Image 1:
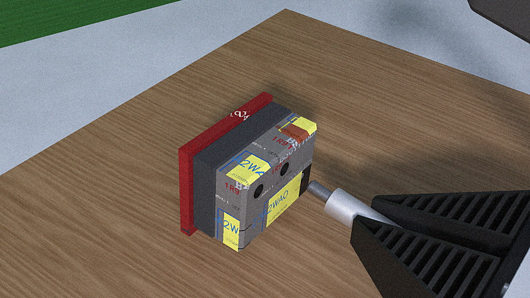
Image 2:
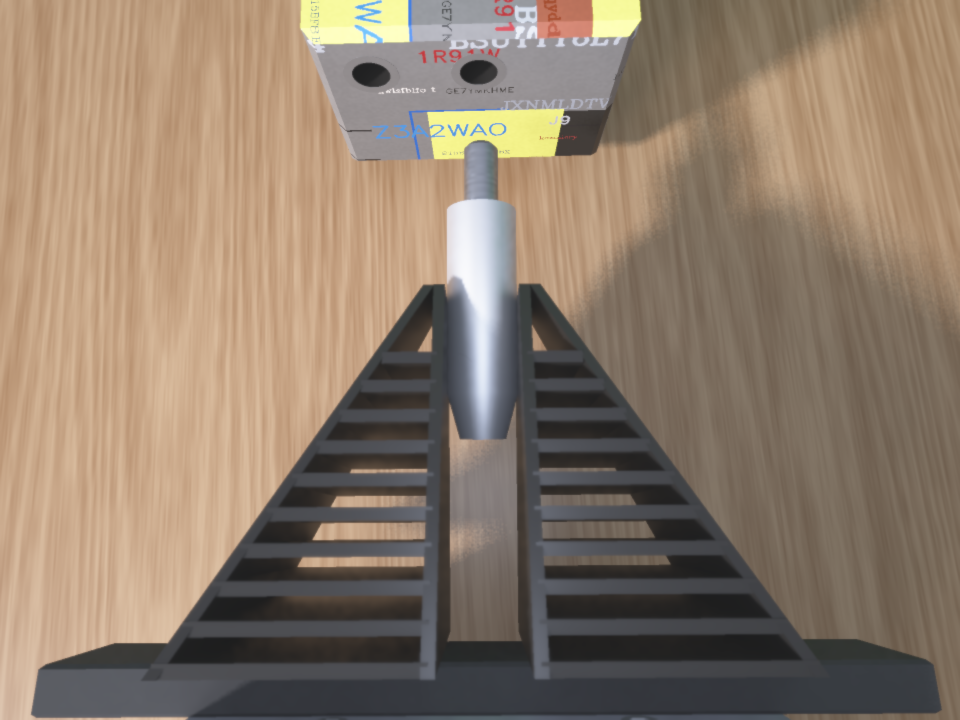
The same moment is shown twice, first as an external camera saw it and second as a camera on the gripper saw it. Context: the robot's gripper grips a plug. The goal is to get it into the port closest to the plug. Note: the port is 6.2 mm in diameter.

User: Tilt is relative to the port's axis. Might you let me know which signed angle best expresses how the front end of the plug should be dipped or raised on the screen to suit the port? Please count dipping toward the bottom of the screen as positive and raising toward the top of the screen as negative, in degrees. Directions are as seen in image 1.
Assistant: +5°

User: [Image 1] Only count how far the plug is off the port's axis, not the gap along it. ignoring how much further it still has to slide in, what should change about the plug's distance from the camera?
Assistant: make it closer

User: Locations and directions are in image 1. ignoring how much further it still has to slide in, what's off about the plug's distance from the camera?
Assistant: it's too far

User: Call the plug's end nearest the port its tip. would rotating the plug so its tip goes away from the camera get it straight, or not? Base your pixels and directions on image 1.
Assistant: yes

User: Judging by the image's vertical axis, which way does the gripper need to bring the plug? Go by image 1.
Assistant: Up
